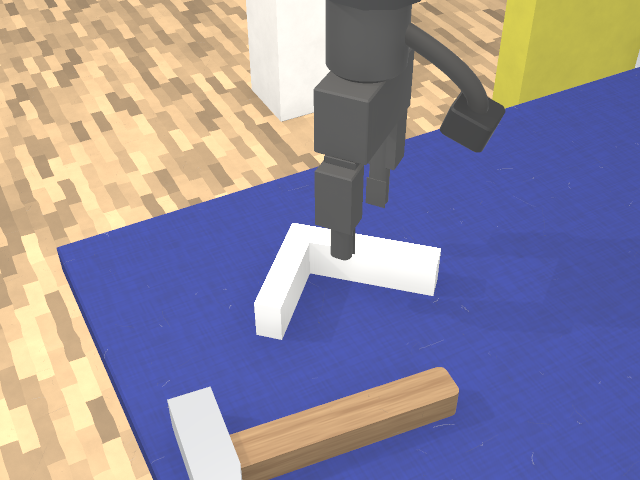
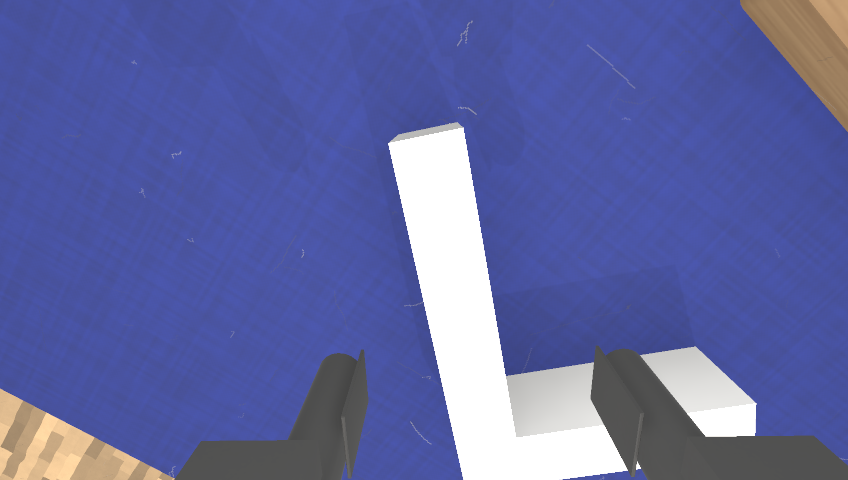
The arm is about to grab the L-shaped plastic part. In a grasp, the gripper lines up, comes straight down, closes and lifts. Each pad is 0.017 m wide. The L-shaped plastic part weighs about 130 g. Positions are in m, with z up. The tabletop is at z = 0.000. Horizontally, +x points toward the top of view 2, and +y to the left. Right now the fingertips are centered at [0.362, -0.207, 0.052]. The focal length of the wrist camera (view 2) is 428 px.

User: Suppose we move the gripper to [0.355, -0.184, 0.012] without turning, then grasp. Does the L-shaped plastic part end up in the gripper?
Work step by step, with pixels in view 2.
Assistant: Open fingertips: [321, 326] and [489, 323]
Their height above the table: 0.012 m
Way in: a finger hits the L-shaped plastic part at [498, 378].
Answer: No.
